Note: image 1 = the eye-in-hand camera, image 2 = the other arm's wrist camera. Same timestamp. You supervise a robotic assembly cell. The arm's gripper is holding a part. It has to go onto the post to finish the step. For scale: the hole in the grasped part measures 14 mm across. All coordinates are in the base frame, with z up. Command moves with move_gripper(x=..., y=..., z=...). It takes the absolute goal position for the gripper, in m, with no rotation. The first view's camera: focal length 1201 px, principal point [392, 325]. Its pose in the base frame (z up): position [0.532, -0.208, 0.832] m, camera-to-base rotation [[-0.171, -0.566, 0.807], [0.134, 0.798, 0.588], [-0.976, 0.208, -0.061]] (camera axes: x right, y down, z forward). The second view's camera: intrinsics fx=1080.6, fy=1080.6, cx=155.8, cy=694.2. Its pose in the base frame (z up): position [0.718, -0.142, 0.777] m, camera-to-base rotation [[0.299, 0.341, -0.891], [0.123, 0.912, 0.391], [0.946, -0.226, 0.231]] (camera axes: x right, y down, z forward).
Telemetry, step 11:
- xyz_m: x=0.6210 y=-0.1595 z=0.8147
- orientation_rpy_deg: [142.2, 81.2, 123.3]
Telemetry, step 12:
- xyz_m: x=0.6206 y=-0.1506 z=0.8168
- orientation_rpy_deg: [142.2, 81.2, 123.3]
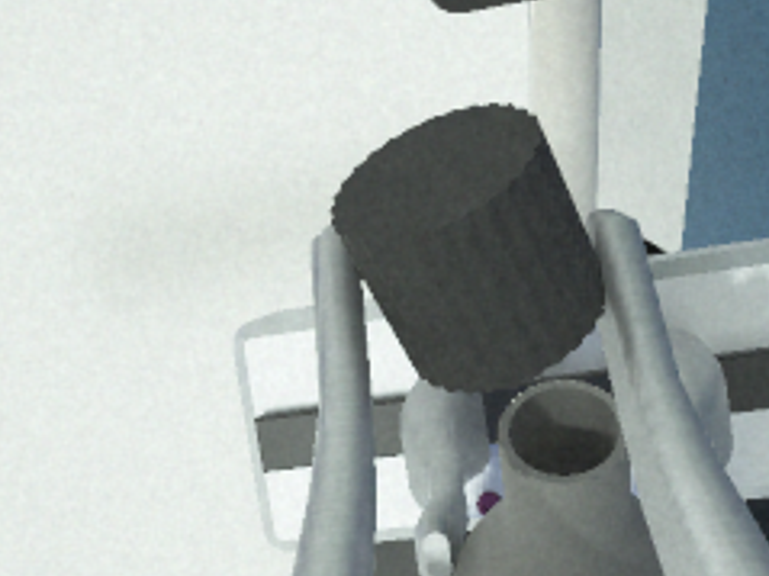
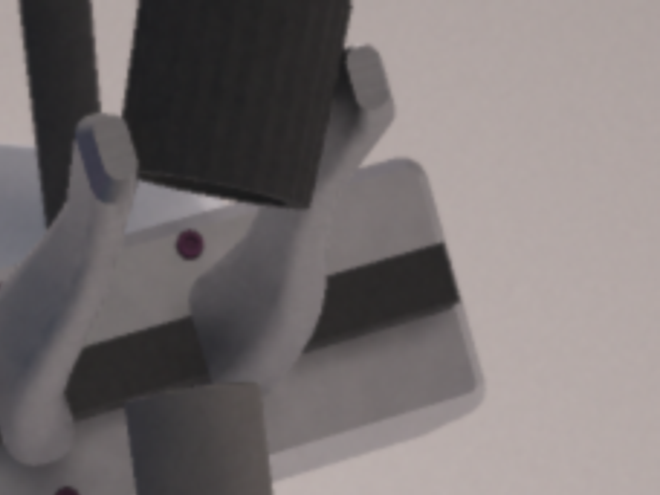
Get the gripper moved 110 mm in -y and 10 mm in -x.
move_gripper(x=0.6106, y=-0.2606, z=0.8168)
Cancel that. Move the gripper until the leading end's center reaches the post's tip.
move_gripper(x=0.6238, y=-0.1334, z=0.8117)
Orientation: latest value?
[142.2, 81.2, 123.3]
